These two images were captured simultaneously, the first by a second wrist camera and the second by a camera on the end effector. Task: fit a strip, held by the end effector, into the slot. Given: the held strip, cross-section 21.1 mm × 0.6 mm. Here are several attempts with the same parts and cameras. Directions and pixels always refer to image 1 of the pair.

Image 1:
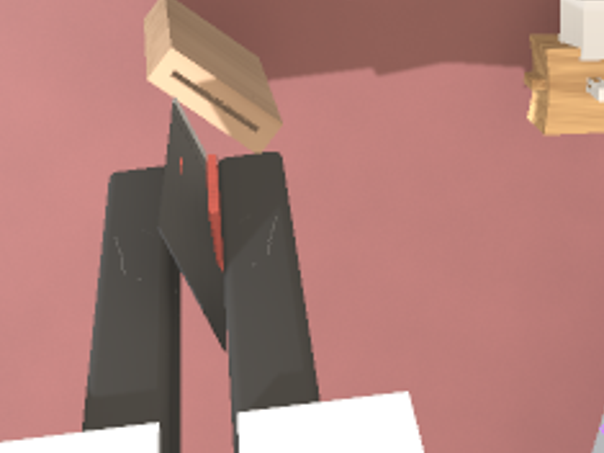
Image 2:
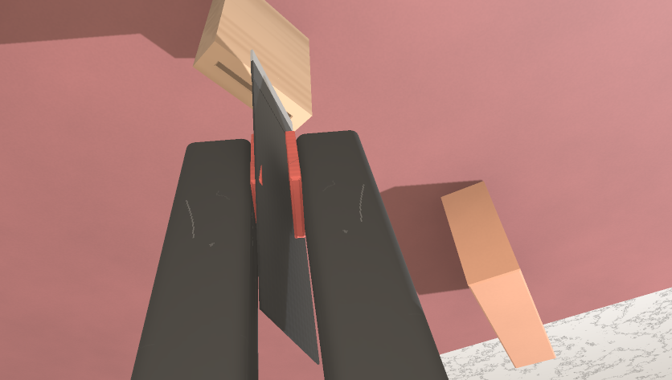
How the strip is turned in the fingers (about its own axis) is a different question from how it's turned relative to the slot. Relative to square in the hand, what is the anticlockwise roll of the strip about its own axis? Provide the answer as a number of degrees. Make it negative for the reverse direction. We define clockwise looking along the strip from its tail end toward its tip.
19.4
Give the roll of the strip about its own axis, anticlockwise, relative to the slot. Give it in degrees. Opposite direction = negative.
-26.1
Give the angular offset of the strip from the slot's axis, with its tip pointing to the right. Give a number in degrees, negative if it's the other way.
4.2
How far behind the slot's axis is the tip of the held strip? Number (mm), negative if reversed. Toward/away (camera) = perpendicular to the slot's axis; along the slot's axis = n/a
4.9
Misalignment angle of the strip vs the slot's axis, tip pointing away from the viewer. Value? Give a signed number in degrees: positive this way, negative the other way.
4.0

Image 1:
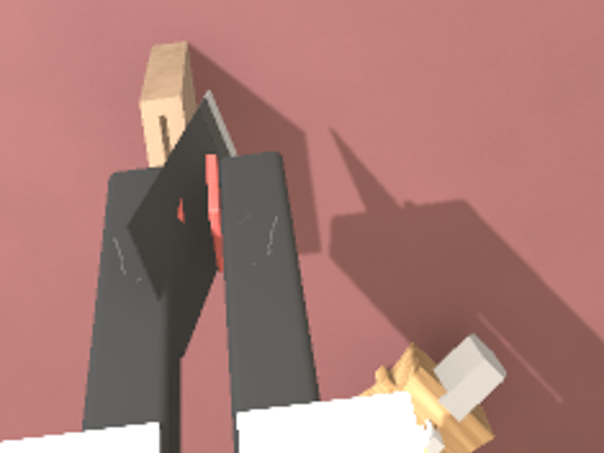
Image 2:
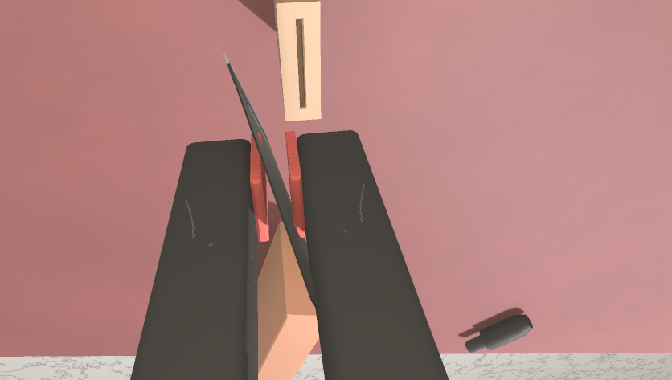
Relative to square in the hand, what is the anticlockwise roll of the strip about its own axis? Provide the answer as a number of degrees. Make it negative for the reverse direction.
15.0
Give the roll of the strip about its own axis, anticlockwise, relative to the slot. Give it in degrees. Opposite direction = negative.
15.0
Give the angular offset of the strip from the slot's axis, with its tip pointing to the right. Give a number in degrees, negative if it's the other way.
11.4
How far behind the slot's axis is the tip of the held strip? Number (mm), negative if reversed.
-7.1
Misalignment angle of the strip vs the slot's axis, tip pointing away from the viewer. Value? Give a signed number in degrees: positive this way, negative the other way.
-2.3

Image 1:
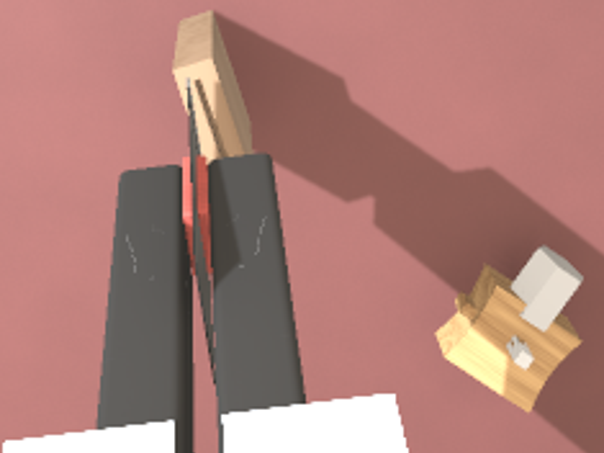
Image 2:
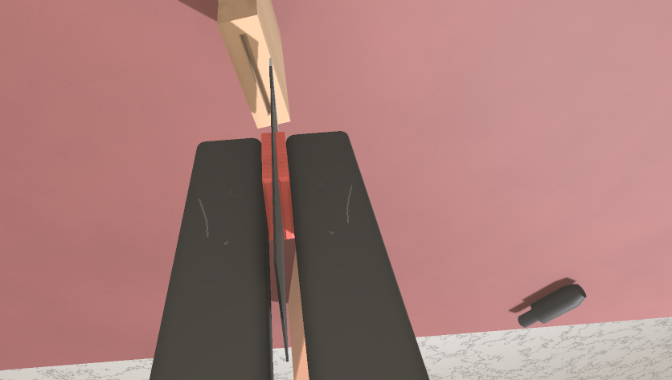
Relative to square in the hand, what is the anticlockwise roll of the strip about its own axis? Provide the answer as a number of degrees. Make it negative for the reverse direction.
-0.1
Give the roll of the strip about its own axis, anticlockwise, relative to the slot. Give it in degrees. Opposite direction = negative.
-10.4
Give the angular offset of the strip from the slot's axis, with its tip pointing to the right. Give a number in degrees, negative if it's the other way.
-2.8
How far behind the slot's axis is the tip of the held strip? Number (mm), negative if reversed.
-2.7
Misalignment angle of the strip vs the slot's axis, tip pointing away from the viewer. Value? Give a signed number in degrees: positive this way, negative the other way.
-9.0

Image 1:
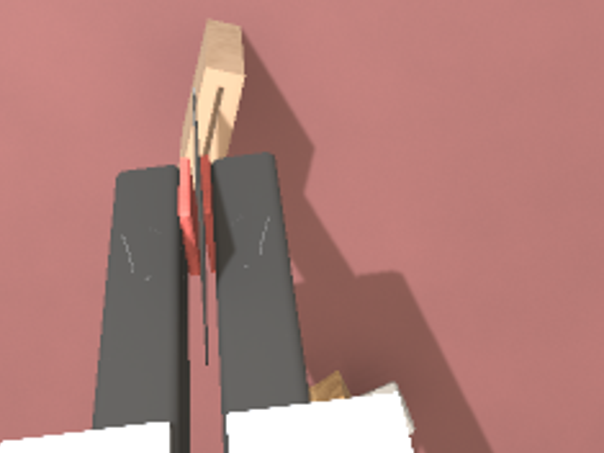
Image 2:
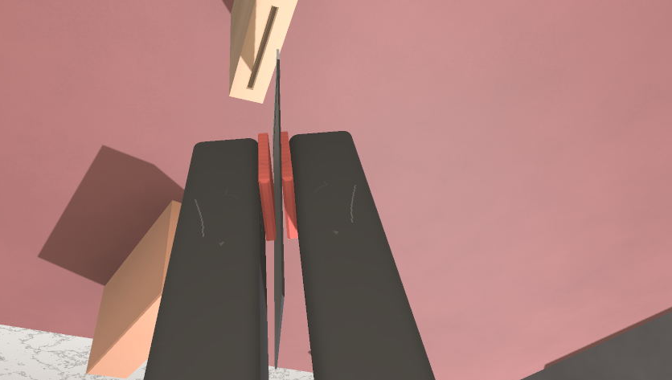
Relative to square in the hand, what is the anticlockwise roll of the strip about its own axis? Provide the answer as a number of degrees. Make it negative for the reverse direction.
-7.0
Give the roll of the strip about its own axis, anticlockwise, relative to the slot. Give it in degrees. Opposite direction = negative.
13.8
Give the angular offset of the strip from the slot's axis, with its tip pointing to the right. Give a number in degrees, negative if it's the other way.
-2.8
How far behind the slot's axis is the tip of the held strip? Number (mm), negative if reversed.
-3.7
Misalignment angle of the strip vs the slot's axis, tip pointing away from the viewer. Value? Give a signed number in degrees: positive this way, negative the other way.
-2.1
